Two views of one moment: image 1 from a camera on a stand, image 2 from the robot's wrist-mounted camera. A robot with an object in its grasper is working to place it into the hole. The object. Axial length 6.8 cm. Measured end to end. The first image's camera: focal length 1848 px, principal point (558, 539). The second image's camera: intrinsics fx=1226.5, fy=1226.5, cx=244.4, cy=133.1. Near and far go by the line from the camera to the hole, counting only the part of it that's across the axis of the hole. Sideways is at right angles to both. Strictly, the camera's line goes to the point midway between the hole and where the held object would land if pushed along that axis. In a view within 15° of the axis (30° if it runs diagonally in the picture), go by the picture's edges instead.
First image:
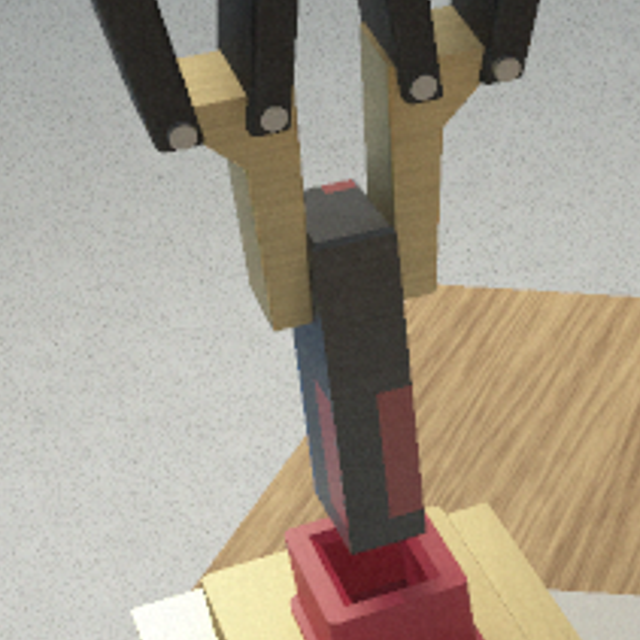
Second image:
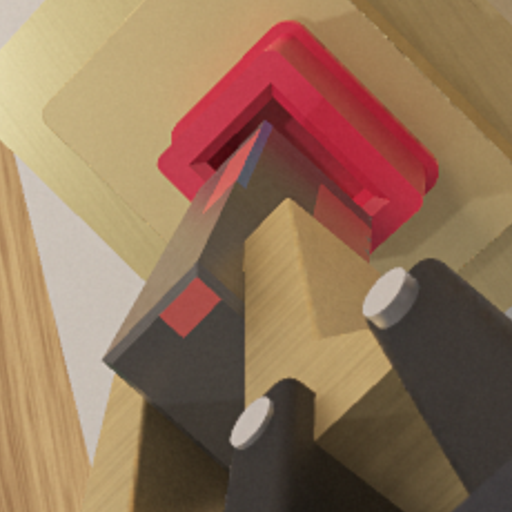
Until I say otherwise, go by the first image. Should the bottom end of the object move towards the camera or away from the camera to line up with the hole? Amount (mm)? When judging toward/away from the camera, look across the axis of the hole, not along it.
Away, 1 mm
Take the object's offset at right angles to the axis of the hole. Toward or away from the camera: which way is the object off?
Toward the camera
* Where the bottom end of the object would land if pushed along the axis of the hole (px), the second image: (295, 184)
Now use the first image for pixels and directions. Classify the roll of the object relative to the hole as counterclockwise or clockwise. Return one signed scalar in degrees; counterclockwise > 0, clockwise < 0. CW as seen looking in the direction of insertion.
2
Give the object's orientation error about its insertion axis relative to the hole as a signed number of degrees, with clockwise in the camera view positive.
-2°
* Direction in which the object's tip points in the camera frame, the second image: [0.12, -0.23, 0.97]
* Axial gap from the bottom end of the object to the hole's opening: 10 mm
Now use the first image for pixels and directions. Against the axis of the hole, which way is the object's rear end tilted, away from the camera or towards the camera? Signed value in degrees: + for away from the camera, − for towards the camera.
-2
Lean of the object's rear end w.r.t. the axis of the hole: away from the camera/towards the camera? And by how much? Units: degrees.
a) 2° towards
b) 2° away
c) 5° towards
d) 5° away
a
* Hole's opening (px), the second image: (287, 182)
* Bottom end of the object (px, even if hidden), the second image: (285, 201)
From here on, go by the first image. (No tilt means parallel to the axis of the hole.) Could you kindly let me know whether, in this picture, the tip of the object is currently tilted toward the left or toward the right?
The tip is tilted toward the left.
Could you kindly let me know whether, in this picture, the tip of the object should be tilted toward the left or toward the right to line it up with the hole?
The tip should be tilted toward the right.
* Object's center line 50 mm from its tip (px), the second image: (248, 321)
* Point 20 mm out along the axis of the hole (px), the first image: (358, 474)
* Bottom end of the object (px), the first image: (370, 516)
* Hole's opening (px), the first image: (373, 555)
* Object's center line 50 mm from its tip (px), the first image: (344, 299)
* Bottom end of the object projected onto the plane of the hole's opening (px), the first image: (378, 557)
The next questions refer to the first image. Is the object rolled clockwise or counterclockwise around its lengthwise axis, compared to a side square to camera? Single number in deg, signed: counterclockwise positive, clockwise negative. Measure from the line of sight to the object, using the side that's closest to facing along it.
15
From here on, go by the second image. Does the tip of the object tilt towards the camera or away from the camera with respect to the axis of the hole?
Away
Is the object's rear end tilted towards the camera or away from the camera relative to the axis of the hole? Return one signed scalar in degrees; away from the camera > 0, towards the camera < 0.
-2
